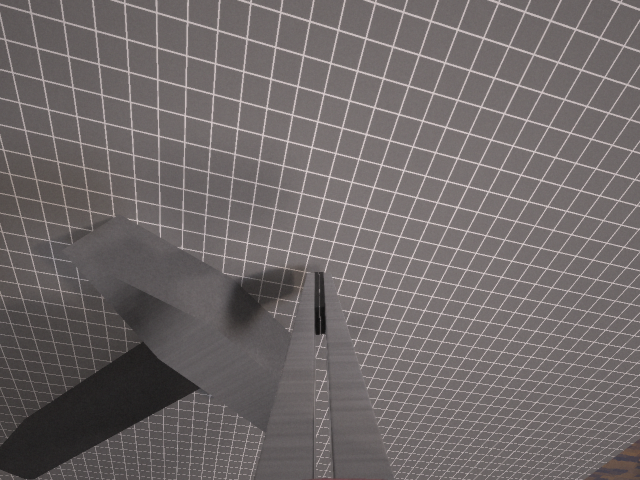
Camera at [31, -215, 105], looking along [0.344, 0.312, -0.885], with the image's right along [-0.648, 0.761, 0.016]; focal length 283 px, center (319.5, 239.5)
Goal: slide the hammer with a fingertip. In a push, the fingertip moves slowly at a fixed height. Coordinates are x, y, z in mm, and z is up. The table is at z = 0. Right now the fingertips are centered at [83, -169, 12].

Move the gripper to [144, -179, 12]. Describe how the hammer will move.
It slides, and turns clockwise by about 25° (seen from above).

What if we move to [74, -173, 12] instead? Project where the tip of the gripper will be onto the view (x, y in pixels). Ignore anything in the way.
[327, 265]

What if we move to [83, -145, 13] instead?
[363, 316]

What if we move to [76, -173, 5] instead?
[323, 260]
